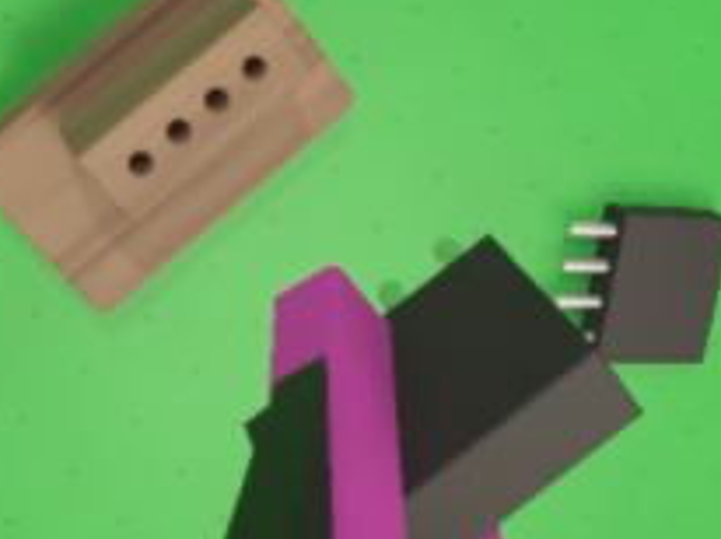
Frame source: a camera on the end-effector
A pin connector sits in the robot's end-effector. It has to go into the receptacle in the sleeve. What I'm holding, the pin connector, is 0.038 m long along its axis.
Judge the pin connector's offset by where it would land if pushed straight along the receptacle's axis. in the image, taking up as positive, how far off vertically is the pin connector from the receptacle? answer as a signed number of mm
-7 mm
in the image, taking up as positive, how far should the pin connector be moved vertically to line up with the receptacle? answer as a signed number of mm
+7 mm
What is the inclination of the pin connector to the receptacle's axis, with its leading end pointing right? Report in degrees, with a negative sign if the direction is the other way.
+4.7
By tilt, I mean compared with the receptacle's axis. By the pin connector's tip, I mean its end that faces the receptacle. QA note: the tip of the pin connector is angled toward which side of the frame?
Right
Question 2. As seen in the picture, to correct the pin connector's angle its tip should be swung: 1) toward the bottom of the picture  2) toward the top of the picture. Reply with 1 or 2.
1
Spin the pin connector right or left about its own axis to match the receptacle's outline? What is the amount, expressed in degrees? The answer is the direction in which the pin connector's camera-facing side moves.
0.4° right
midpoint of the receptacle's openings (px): [197, 115]
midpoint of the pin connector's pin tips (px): [362, 313]
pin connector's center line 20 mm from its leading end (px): [414, 398]
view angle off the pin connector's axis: 30.0°
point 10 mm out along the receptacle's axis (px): [212, 130]
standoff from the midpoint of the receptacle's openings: 7.3 cm
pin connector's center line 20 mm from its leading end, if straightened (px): [430, 385]
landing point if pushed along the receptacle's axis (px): [210, 154]
